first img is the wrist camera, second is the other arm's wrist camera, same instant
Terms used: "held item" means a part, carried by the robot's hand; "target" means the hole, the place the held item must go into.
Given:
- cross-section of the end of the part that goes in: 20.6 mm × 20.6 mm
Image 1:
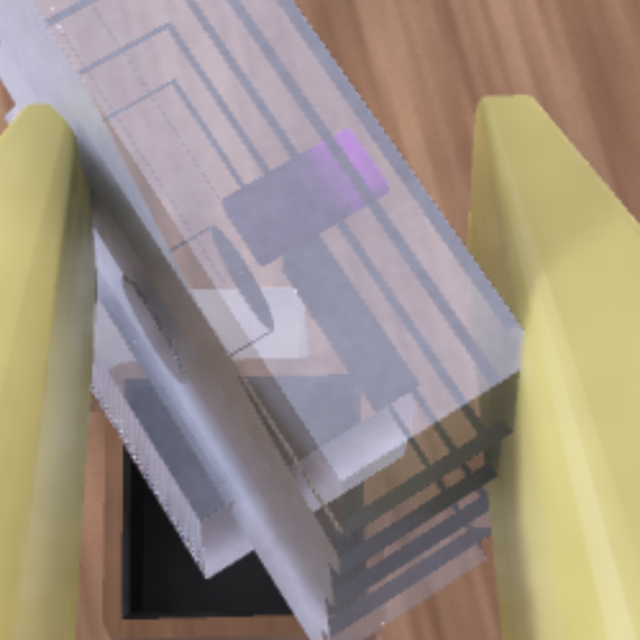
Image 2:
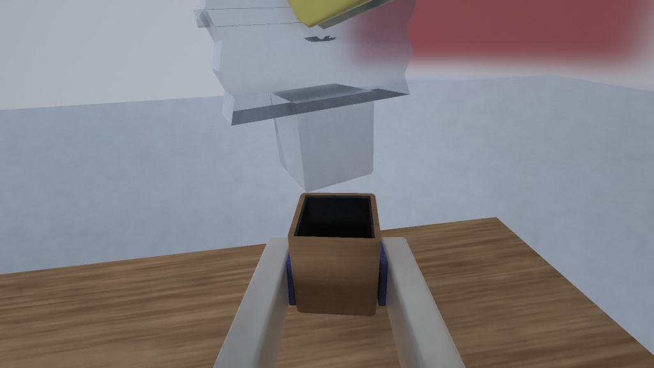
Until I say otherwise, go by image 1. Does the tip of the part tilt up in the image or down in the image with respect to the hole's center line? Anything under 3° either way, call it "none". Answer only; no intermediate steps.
none
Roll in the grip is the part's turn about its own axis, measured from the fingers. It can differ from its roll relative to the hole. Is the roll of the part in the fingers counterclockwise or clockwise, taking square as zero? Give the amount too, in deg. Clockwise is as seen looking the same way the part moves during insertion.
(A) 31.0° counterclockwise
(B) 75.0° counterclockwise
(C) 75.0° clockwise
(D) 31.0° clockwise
A
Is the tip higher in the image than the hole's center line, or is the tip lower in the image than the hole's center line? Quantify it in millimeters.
higher, 3.1 mm
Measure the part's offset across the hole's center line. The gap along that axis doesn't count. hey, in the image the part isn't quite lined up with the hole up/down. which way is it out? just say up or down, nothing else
up
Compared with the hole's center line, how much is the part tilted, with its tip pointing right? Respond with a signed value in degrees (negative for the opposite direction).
-0.9
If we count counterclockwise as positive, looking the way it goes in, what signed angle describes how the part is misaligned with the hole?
31.0°
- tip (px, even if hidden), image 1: (245, 423)
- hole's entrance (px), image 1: (243, 493)
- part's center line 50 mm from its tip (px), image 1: (241, 223)
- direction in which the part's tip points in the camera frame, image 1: [-0.04, 0.42, 0.90]
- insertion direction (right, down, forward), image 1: [-0.03, 0.39, 0.92]
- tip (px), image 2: (324, 170)
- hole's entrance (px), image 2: (335, 213)
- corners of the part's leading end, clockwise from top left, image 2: (282, 166), (337, 153), (370, 174), (306, 192)
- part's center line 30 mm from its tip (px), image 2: (316, 61)
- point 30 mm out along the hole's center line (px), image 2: (333, 122)
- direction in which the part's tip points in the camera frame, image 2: [0.07, 0.89, 0.44]
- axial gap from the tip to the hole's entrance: 15.3 mm
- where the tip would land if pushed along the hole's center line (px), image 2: (326, 212)
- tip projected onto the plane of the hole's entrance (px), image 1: (248, 461)
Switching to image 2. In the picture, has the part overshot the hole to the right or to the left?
It has overshot to the left.
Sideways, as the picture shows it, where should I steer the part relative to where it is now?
Further right
